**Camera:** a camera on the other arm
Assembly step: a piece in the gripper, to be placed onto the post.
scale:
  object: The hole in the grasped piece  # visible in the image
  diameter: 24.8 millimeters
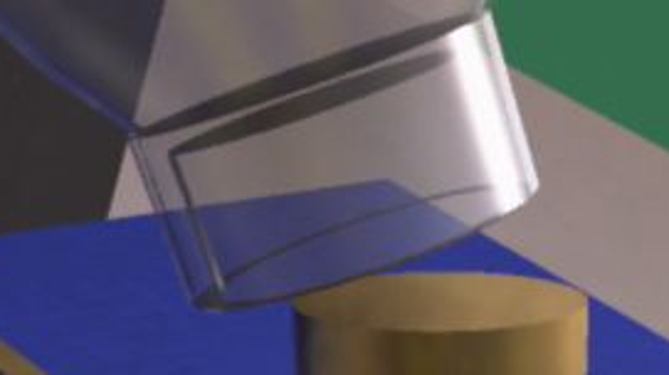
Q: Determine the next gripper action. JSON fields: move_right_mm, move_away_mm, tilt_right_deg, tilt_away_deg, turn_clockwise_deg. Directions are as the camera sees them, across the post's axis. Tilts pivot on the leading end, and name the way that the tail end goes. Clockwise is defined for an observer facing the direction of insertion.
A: {"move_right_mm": 6.3, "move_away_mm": 0.9, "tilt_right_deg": 17, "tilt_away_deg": 0, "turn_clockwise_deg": 0}

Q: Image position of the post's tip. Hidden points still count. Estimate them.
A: [439, 299]

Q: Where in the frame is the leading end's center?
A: [362, 244]

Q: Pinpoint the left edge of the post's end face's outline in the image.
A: [292, 300]

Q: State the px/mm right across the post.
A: 12.0

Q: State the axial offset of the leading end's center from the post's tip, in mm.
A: 4.7 mm

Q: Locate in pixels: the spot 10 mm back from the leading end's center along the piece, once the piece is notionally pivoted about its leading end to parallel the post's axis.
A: [360, 114]

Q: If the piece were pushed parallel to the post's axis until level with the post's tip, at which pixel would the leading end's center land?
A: [363, 302]

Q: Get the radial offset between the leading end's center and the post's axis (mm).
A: 6.3 mm
